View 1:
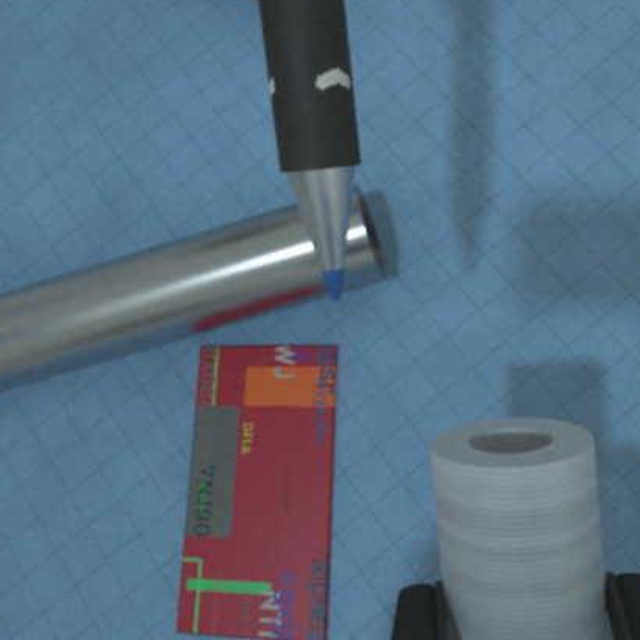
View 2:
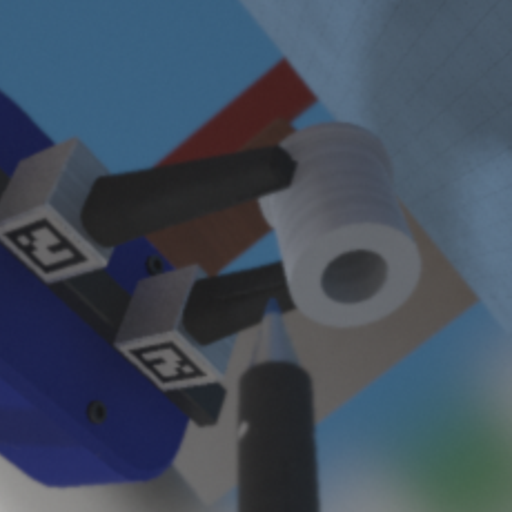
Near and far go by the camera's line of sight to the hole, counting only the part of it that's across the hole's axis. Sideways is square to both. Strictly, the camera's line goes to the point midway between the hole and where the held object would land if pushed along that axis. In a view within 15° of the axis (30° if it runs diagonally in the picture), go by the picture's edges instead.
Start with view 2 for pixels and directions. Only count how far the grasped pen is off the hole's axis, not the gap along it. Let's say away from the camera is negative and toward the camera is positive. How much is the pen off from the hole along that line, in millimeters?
+15.5 mm
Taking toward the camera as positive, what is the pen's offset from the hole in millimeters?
15.5 mm
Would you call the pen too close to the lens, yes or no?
Yes
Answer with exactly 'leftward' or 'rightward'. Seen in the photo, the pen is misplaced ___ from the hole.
leftward
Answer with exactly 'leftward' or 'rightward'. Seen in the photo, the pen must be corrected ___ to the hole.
rightward
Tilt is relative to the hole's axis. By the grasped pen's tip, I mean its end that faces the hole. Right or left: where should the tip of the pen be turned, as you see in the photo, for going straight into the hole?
left
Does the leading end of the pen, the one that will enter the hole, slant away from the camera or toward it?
toward
